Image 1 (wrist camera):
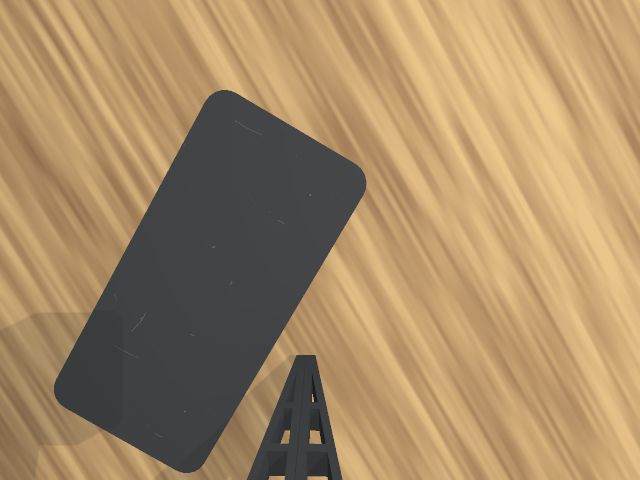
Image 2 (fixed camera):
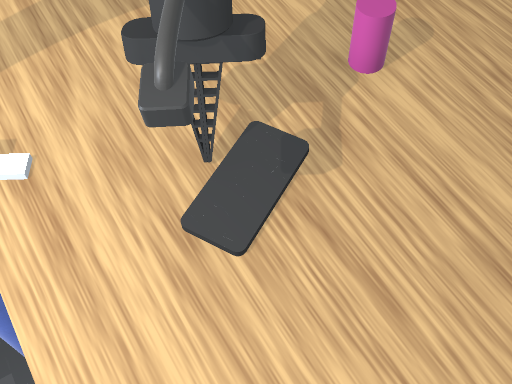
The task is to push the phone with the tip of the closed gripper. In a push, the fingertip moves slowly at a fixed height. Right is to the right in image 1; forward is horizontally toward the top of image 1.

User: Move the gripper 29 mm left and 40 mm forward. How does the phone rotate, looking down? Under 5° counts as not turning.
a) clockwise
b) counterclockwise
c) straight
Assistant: b

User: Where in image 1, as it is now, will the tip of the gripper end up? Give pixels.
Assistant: (234, 269)

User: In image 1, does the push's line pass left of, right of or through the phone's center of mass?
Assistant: Right of it

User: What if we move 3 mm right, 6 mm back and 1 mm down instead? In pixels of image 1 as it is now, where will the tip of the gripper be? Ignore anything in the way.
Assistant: (313, 378)

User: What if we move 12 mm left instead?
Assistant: (277, 364)
